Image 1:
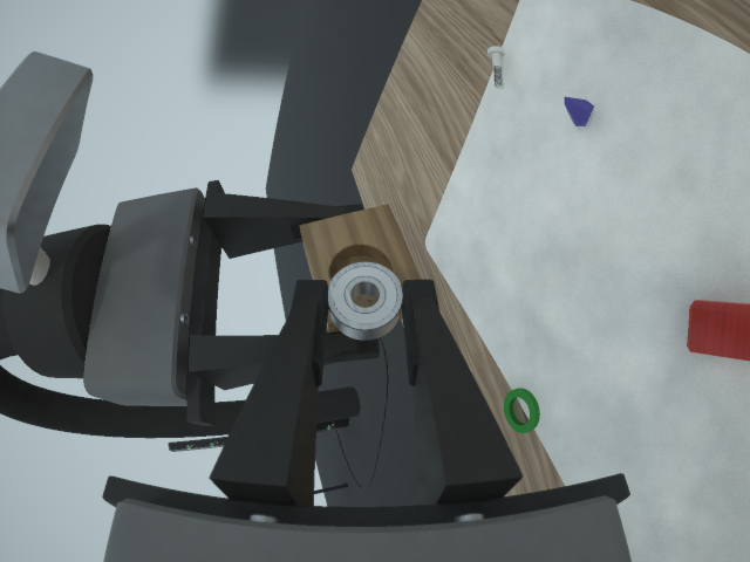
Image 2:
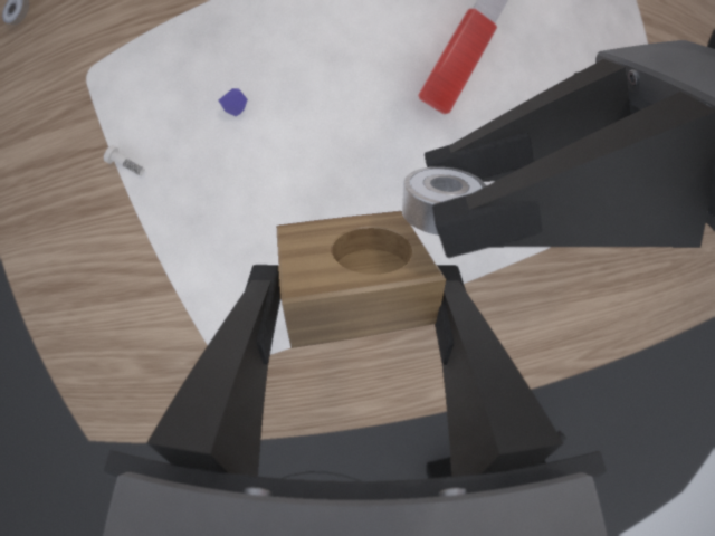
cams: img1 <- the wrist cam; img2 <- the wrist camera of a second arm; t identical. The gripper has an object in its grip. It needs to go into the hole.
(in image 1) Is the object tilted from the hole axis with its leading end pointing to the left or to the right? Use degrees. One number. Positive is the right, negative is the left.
2

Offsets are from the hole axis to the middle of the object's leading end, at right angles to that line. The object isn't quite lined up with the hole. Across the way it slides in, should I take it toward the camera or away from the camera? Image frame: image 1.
away

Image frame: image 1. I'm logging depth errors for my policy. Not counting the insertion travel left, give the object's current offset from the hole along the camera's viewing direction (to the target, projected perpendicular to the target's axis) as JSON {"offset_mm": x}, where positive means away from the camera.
{"offset_mm": -19}

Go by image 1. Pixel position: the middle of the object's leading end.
(365, 306)

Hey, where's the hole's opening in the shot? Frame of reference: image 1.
(361, 271)

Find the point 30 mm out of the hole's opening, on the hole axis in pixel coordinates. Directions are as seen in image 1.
(364, 223)

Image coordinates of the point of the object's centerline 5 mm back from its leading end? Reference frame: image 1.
(365, 299)

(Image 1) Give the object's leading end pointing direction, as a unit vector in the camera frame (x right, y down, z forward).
[-0.02, 0.46, 0.89]

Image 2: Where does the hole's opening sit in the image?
(372, 247)

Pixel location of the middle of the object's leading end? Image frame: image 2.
(443, 212)

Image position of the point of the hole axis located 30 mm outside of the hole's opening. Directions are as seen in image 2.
(374, 147)

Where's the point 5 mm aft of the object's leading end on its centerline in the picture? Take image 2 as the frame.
(445, 196)

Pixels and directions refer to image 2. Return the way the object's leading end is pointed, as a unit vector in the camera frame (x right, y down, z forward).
[0.03, 0.76, 0.64]

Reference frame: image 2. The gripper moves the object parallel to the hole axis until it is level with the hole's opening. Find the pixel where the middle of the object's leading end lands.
(437, 249)

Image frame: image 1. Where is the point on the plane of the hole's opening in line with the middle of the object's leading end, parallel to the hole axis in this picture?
(363, 320)
